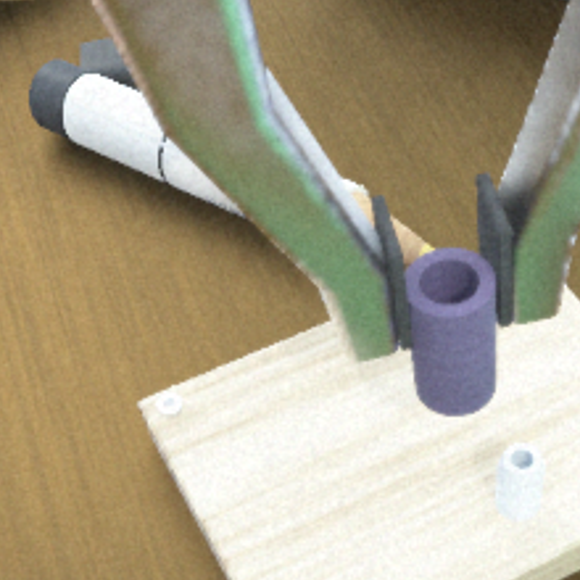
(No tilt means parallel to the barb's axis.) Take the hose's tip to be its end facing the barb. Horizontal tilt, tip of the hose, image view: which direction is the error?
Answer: Right

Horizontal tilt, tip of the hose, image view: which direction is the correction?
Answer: Left

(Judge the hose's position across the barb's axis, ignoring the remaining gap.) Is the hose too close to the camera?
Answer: No.

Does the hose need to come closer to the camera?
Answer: Yes.

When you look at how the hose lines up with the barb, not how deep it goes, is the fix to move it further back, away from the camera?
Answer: No

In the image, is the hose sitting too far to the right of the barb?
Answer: No
